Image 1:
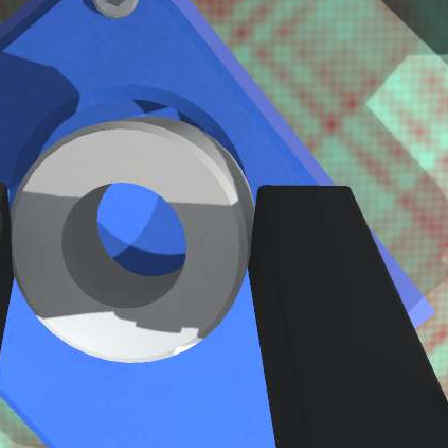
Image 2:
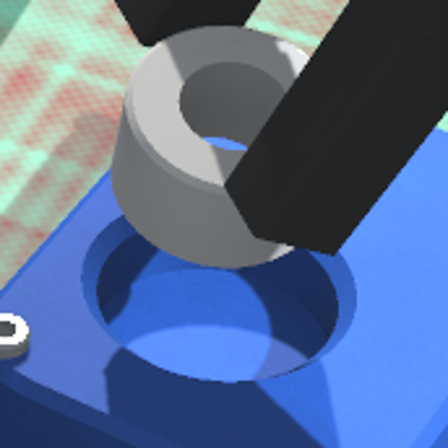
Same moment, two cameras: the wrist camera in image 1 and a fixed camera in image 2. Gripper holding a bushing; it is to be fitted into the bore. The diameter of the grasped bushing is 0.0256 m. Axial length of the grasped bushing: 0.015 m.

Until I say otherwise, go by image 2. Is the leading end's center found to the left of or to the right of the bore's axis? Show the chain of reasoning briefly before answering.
Leading end at (217, 181), bore at (218, 285)
Gap along the axis ≈ 14.9 mm
Pushed straight in, it lands at (206, 272)
Its miss has a component of 14.3 px to the left
Scale that way ≈ 8.29 px/mm
Offset = 14.3 / 8.29 = 1.7 mm
=> Left

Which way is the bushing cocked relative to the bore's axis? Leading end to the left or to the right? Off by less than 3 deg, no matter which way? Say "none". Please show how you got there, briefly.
Leading end at (217, 181)
10 mm back along its center line: (229, 129)
If it were straight, that would be at (224, 117)
The difference has a component of 6.2 px to the right
At about 8.55 px/mm, that's 6.2 / 8.55 = 0.7 mm
Its back end leans asin(0.7 / 10) = 4° that way, so its leading end points to the left
=> Left

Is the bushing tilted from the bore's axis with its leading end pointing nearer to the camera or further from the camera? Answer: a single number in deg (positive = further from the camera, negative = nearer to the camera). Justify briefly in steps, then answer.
If it were straight, the bushing would be seen about 49° from end-on
It's seen about 38° from end-on
Its back end leans 49 - 38 = 11° nearer to the camera, so its leading end points further from the camera
=> 11

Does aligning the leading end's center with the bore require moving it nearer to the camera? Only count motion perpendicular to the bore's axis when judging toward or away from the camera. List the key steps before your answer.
Leading end at (217, 181), bore at (218, 285)
Gap along the axis ≈ 14.9 mm
Pushed straight in, it lands at (206, 272)
Its miss has a component of 11.1 px further from the camera
Scale that way ≈ 5.51 px/mm
Offset = 11.1 / 5.51 = 2.0 mm
=> Yes

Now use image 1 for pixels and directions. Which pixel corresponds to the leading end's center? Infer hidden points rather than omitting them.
(149, 222)

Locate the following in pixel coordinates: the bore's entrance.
(129, 206)

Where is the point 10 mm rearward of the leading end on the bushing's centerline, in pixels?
(132, 238)

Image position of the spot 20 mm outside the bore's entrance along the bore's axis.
(128, 236)

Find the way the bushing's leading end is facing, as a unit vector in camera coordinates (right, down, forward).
[0.17, -0.16, 0.97]

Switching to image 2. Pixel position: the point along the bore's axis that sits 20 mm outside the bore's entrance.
(234, 161)

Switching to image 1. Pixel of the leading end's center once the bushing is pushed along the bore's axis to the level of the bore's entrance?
(148, 202)
